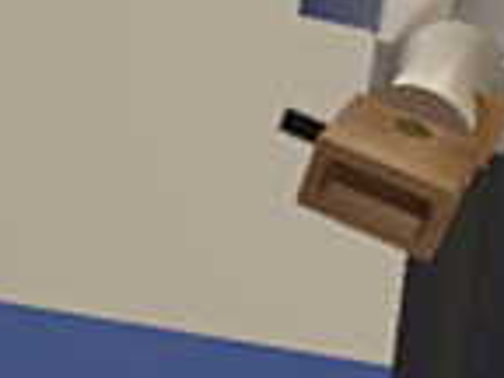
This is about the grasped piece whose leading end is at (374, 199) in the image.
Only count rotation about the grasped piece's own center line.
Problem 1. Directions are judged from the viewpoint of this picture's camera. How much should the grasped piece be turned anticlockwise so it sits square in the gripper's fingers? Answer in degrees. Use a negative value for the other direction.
11.7
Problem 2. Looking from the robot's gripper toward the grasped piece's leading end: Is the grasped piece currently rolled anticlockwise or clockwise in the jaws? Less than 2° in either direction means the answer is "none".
anticlockwise
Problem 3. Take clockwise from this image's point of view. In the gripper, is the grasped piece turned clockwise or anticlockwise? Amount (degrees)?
11.7° clockwise
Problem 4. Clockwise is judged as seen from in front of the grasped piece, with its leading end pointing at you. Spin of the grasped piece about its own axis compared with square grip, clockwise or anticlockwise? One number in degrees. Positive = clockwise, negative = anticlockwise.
11.7
